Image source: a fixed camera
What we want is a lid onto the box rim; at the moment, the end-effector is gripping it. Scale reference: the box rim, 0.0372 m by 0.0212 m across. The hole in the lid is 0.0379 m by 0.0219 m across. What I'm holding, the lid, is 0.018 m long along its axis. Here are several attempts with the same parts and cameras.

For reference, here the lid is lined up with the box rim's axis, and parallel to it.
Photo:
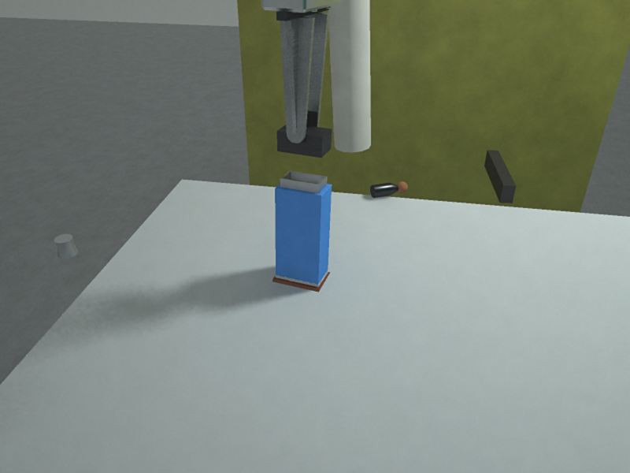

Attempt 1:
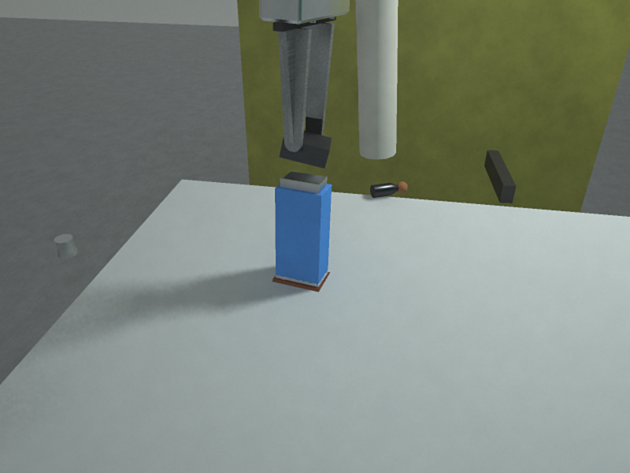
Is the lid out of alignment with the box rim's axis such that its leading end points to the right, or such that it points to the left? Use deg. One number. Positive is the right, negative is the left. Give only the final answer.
-11
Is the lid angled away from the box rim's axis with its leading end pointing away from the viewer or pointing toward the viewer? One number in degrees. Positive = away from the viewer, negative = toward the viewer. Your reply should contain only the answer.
9
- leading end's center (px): [303, 156]

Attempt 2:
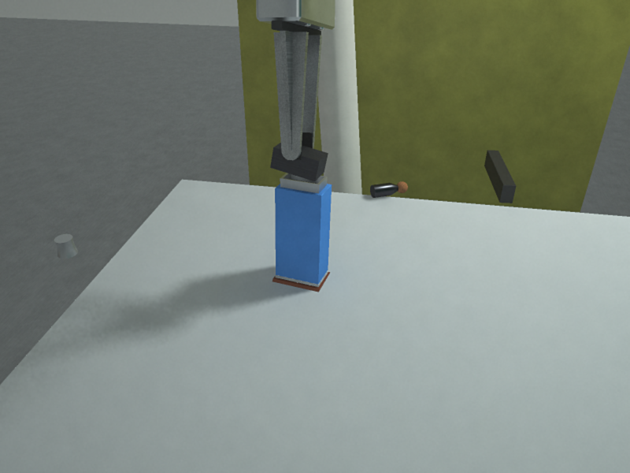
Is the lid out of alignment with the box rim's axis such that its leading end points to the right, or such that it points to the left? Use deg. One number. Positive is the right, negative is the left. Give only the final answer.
-9
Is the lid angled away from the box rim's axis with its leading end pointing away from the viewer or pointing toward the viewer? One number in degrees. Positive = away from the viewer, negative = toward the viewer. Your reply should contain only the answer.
1
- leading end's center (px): [297, 170]
